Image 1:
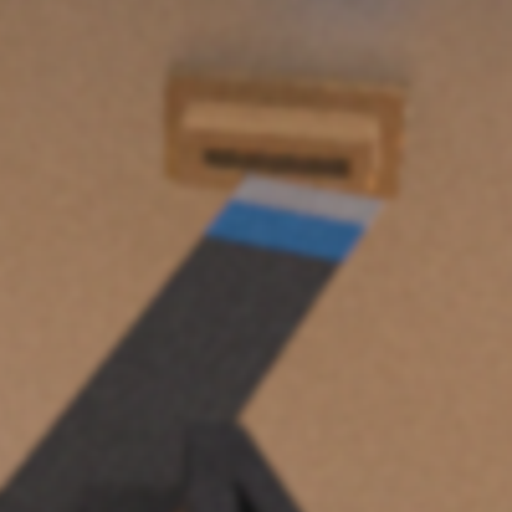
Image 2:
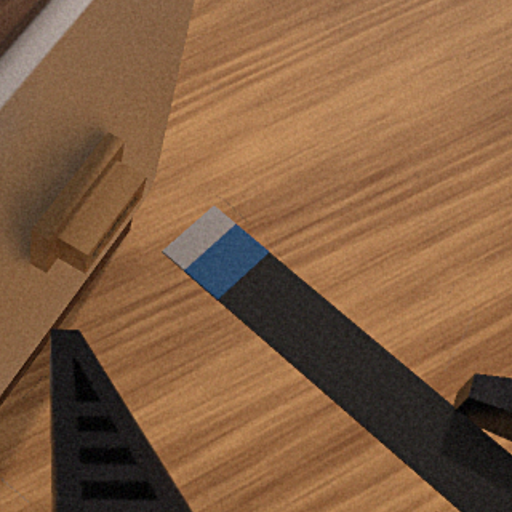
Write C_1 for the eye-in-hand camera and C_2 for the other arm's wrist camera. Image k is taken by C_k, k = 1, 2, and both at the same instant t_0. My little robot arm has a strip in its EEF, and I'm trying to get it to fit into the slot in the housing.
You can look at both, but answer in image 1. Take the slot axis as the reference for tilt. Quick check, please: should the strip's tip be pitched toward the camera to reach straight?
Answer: No
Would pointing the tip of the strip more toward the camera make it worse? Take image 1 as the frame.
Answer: Yes
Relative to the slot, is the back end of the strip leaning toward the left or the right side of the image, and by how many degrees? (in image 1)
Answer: Toward the left side, 12 degrees
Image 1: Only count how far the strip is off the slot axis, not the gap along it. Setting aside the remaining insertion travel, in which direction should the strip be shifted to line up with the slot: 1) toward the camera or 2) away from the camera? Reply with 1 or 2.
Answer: 2
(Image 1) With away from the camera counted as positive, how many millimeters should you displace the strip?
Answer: 3 mm
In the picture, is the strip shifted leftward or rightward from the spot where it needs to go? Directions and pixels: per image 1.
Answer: It's shifted rightward.
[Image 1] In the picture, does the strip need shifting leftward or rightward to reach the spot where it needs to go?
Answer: It needs shifting leftward.
